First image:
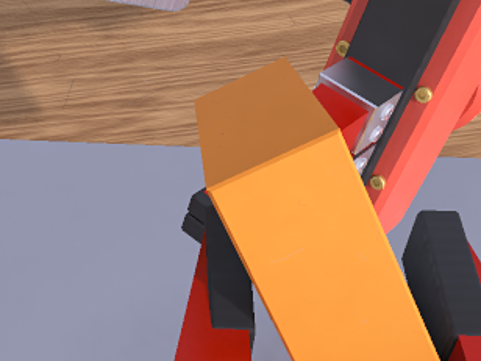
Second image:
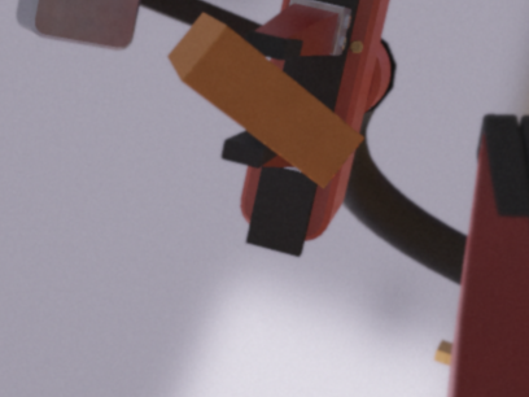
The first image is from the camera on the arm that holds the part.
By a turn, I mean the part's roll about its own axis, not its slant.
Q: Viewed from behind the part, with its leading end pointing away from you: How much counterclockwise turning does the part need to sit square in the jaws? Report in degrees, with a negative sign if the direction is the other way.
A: -27

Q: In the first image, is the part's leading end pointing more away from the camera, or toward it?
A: away

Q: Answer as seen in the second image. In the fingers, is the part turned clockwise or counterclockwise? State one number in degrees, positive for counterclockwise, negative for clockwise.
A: -27
